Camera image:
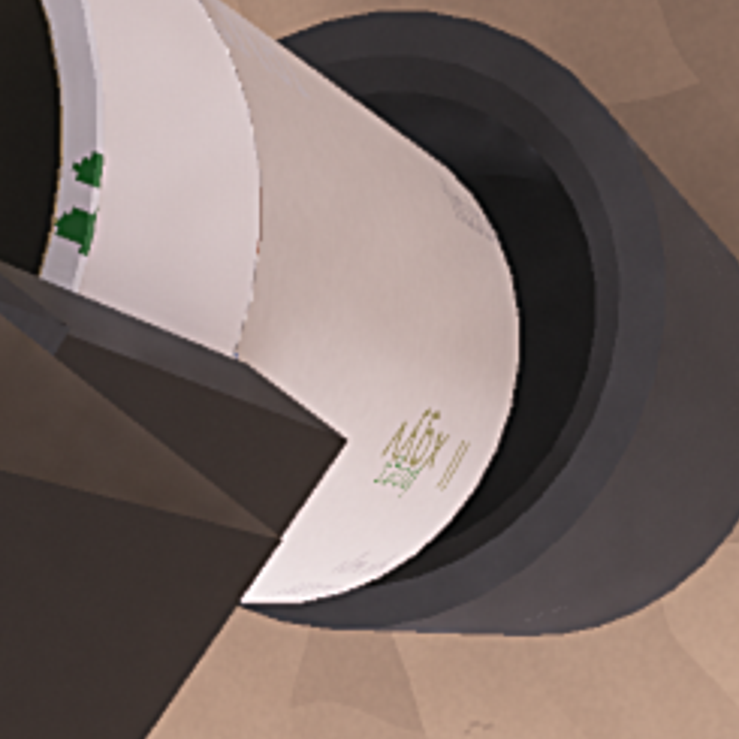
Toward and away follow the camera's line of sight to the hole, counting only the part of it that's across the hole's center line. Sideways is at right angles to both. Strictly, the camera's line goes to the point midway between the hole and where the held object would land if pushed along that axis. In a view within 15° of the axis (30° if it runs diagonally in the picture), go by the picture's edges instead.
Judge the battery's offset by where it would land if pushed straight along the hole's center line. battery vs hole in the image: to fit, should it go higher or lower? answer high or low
high

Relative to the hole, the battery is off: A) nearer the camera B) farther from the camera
B
